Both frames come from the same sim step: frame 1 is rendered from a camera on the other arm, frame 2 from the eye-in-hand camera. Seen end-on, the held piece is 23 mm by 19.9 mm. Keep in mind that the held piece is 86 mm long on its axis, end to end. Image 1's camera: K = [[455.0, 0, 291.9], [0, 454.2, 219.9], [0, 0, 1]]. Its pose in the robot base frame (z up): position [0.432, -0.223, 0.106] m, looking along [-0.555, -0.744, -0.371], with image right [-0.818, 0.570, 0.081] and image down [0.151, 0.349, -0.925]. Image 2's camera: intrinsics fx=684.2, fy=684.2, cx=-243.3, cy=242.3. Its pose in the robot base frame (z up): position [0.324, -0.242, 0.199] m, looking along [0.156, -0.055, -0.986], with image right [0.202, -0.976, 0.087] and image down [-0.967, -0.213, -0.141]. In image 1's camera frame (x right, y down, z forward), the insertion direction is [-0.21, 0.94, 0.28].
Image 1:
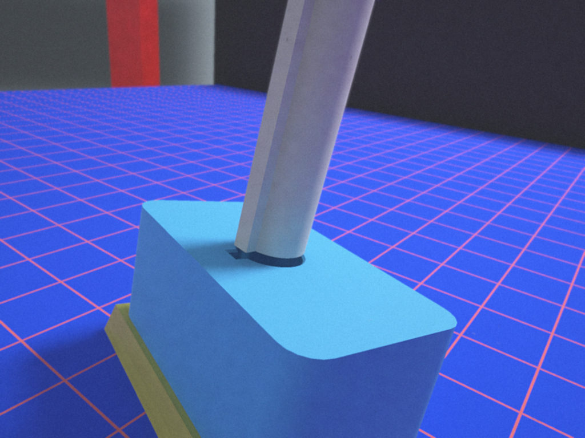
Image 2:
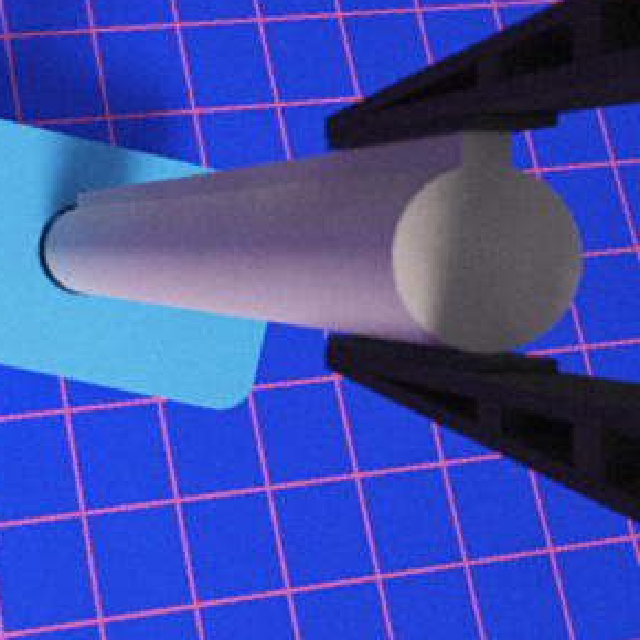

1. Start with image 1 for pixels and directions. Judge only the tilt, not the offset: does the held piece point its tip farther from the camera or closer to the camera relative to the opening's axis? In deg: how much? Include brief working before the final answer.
If it were straight, the held piece would be seen about 70° from end-on
It's seen about 68° from end-on
Its back end leans 70 - 68 = 2° closer to the camera, so its tip points farther from the camera
=> 2° farther

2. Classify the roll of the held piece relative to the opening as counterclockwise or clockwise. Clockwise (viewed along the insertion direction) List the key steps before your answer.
Across its tip, its midline runs from [250, 229] to [296, 257]
Matched to the opening, that would run from [256, 229] to [291, 258]
So it's rolled about 12° counterclockwise
=> counterclockwise
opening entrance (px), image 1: [270, 252]
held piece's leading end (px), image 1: [272, 242]
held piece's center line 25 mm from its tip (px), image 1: [292, 162]
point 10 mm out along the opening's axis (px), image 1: [277, 221]
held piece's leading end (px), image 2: [88, 249]
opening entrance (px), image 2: [81, 249]
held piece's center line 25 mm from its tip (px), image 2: [150, 251]
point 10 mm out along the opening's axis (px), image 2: [105, 250]
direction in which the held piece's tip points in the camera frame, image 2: [0.00, 0.00, 1.00]
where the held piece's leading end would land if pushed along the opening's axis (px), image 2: [81, 249]
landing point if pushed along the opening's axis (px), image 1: [270, 252]
